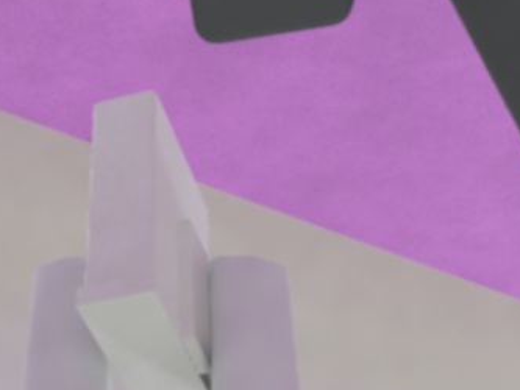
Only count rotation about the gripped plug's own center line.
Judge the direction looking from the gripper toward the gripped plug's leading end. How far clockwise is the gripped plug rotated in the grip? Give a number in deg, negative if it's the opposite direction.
-18
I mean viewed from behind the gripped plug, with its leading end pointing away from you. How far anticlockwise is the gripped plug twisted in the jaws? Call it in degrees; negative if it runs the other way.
18
